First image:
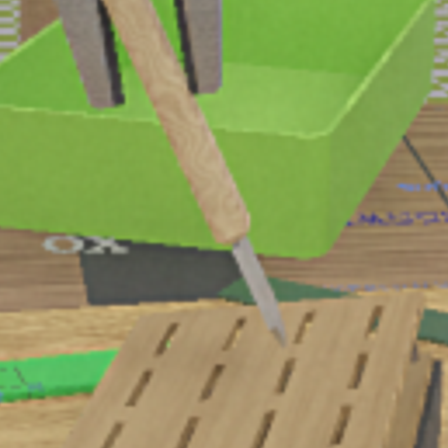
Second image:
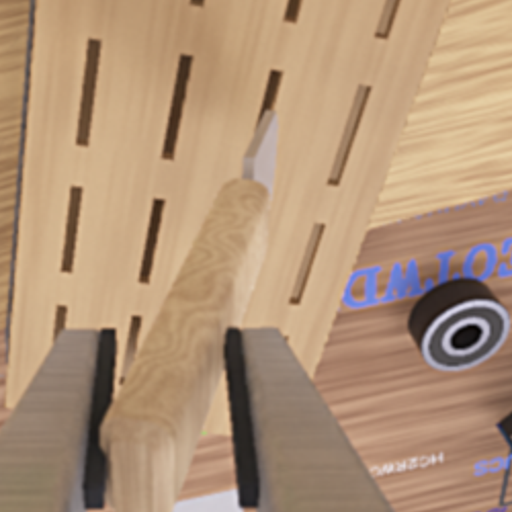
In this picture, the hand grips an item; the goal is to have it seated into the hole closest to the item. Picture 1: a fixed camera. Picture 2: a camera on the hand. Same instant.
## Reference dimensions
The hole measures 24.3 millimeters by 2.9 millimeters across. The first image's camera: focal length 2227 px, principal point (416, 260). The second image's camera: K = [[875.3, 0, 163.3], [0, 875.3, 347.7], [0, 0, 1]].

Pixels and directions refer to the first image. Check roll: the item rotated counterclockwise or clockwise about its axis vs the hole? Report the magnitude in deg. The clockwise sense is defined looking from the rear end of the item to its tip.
10 deg counterclockwise

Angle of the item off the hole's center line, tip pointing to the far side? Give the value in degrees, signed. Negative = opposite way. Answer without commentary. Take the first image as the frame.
-3

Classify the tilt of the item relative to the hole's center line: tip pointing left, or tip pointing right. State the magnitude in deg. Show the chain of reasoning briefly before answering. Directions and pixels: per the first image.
Tip at (285, 341)
50 mm back along its center line: (204, 168)
If it were straight, that would be at (256, 156)
The difference has a component of 53.0 px left
At about 4.01 px/mm, that's 53.0 / 4.01 = 13.2 mm
Its rear end leans asin(13.2 / 50) = 15° that way, so its tip points right
Final answer: 15 deg right
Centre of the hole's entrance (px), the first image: (285, 376)
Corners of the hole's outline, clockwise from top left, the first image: (286, 358), (297, 358), (283, 394), (272, 395)
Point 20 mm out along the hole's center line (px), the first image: (273, 304)
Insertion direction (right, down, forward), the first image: [0.12, 0.94, 0.32]
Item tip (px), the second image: (273, 150)
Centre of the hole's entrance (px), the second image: (263, 123)
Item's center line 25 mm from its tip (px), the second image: (251, 202)
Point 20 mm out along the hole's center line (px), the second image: (272, 165)
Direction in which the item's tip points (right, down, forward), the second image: [0.27, -0.57, 0.77]
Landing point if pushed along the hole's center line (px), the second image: (269, 129)
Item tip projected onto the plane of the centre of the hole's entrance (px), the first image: (290, 377)
